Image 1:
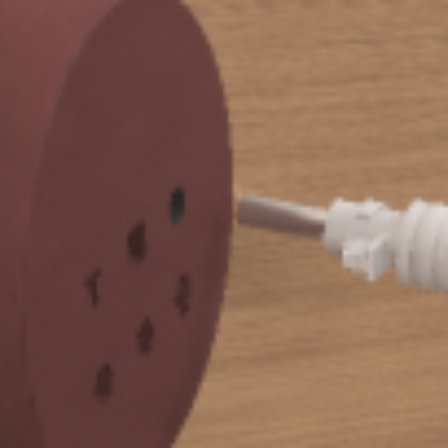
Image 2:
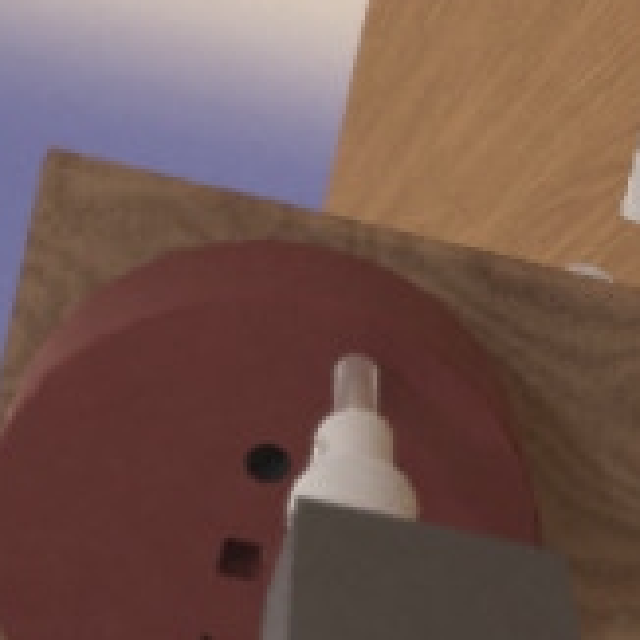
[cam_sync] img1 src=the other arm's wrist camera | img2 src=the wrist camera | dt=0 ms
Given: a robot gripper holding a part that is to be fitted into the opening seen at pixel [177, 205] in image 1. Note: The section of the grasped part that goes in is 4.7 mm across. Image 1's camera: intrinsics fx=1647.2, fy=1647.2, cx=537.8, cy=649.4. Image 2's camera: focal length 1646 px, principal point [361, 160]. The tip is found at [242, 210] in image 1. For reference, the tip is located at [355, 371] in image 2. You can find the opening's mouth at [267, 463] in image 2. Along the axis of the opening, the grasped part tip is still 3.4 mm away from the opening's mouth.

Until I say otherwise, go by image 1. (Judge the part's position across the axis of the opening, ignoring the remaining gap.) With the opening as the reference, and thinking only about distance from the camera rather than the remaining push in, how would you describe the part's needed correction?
Closer to the camera
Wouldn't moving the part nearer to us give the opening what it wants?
Yes
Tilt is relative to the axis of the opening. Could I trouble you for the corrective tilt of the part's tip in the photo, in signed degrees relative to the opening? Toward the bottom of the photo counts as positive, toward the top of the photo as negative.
+1.5°
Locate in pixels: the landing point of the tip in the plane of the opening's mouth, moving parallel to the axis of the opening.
[220, 206]
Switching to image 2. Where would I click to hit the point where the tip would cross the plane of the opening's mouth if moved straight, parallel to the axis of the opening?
[355, 358]
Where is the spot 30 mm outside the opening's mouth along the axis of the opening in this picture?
[254, 614]
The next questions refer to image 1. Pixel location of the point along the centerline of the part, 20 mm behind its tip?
[368, 235]
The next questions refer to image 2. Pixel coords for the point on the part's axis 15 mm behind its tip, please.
[354, 445]
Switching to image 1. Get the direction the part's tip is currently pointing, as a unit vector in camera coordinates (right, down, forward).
[-0.96, -0.23, 0.18]
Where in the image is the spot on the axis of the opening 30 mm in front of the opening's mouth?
[384, 240]
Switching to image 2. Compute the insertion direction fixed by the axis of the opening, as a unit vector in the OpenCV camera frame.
[-0.01, -0.33, 0.94]
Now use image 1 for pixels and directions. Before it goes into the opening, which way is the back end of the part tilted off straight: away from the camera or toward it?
The back end is tilted 3.4° toward the camera.
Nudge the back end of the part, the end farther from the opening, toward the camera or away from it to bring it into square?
Away from it
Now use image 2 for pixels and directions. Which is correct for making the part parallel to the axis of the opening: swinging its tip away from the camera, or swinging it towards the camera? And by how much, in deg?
Away, 3.6°
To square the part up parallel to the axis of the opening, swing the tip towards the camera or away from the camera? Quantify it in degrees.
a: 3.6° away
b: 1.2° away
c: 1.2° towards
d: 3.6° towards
a
